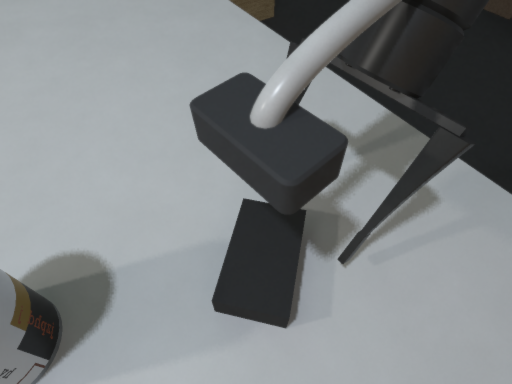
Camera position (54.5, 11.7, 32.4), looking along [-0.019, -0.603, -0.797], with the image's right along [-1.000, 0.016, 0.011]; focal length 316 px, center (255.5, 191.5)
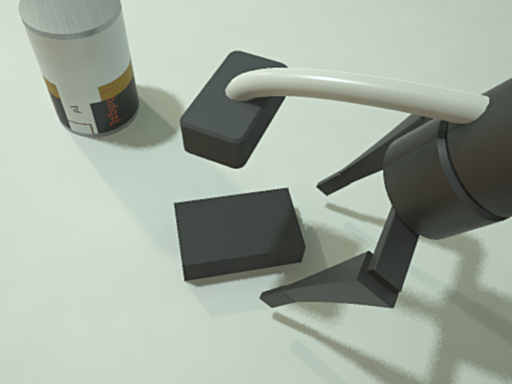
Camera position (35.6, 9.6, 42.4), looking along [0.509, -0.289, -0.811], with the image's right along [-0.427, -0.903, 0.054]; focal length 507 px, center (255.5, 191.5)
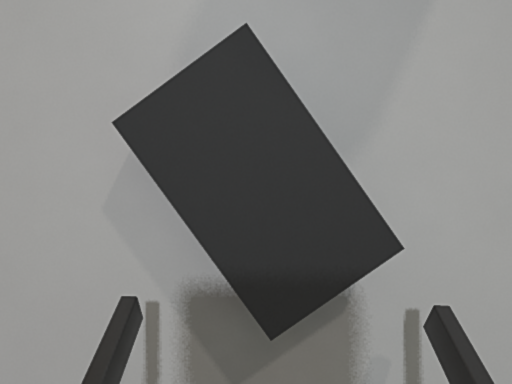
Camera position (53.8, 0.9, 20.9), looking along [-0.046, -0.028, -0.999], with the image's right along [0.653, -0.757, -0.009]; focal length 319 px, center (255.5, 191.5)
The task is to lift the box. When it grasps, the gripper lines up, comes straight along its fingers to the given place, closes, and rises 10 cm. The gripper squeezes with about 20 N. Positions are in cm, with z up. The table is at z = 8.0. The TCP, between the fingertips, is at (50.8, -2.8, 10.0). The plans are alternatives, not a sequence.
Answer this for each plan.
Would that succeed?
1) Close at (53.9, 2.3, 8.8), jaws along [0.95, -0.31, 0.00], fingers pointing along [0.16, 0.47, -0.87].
Yes.
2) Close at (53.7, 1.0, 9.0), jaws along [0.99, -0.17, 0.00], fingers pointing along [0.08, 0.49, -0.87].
Yes.
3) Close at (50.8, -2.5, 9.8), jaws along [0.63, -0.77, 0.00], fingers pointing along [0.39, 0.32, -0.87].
No.
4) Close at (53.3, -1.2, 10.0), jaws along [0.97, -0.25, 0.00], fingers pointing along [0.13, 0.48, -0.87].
Yes.
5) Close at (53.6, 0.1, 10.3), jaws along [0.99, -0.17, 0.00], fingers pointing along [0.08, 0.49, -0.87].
Yes.
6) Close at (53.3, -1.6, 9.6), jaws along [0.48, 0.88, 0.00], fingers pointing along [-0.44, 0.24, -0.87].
No.
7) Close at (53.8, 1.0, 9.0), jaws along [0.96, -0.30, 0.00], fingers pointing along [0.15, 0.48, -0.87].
Yes.
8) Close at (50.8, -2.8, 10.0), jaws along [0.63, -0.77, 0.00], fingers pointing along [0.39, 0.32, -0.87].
No.
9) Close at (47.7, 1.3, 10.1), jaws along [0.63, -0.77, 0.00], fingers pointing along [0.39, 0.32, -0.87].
No.
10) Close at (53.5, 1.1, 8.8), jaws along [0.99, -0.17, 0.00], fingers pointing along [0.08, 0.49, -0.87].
Yes.
